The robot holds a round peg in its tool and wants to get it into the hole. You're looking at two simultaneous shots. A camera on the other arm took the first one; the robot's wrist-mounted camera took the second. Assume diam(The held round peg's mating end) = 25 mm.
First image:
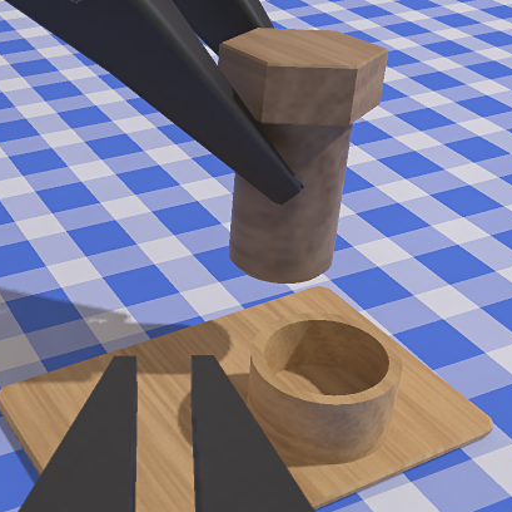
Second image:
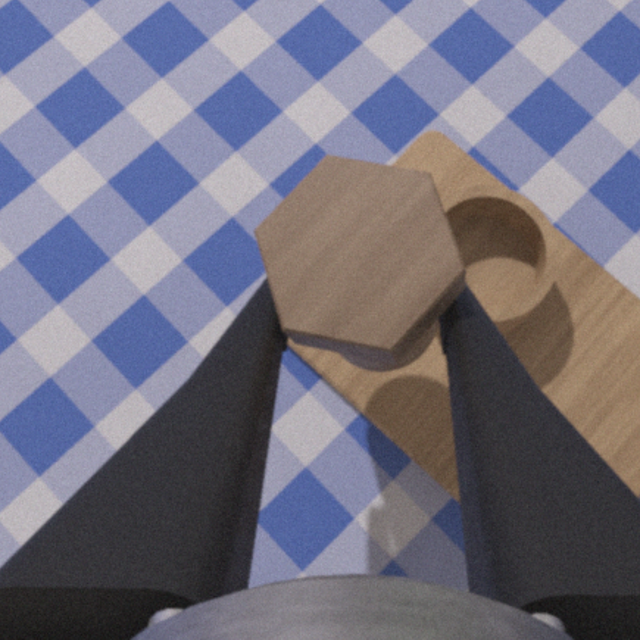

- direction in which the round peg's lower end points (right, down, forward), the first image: [-0.03, 0.84, 0.54]
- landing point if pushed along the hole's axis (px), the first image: [277, 284]
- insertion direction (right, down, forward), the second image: [-0.03, 0.27, 0.96]
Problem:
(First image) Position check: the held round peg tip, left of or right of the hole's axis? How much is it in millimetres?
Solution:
13 mm left
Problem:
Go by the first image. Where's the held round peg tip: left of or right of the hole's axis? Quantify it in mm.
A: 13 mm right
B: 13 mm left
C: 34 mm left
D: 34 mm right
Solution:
B
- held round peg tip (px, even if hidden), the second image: [382, 317]
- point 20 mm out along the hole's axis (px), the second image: [501, 224]
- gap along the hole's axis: 6 mm
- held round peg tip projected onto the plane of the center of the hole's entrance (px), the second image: [381, 322]
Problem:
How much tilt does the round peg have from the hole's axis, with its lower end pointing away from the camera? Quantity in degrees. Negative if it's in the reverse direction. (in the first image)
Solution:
-6
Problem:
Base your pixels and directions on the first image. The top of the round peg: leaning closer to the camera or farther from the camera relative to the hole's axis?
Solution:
farther
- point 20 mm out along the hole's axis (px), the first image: [336, 279]
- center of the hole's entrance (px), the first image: [326, 355]
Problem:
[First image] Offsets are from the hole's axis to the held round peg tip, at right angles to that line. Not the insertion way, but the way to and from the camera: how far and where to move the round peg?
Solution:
27 mm closer to the camera
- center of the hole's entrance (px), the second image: [487, 251]
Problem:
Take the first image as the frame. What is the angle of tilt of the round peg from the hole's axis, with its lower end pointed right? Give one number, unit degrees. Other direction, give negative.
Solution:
-1
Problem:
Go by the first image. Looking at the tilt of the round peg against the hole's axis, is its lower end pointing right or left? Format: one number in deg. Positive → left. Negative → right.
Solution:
1
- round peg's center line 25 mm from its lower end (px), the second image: [372, 289]
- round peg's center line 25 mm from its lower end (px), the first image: [290, 164]
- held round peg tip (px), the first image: [279, 263]
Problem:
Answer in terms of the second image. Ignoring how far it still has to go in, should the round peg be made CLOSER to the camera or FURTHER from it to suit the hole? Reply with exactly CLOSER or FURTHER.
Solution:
FURTHER
